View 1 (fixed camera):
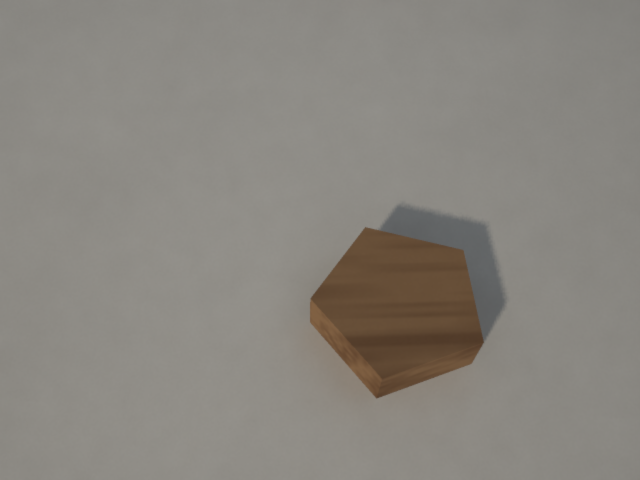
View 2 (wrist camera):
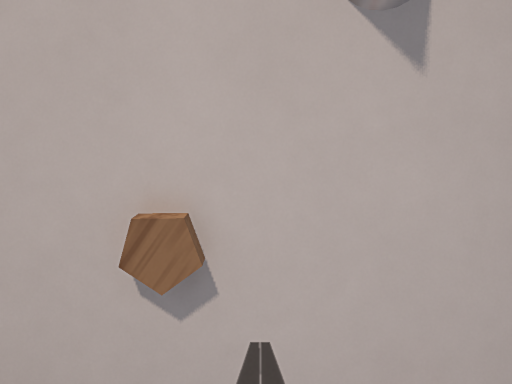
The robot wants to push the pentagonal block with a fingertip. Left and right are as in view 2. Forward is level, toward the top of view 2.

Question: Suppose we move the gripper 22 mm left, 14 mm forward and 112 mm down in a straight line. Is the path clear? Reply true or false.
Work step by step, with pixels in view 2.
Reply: Path of the gripper's tip: (260, 353) to (220, 221)
Height above the table: 122 mm to 10 mm
Nothing is in the way.
Answer: true
